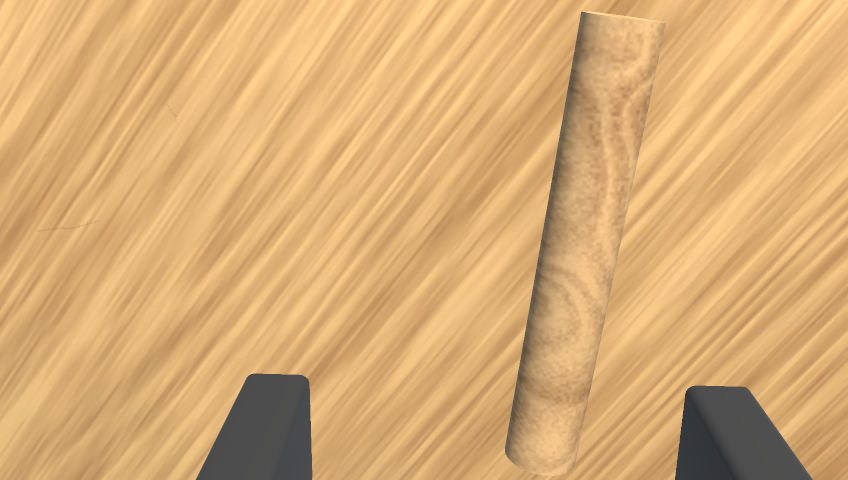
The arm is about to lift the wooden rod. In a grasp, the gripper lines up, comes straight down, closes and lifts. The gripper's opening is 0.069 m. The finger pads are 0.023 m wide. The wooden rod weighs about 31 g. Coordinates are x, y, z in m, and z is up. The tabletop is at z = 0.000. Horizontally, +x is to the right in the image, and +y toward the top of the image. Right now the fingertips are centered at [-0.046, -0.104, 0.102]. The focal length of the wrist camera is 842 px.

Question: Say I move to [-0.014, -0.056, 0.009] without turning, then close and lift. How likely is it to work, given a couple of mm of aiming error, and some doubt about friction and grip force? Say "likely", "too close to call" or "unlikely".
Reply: likely
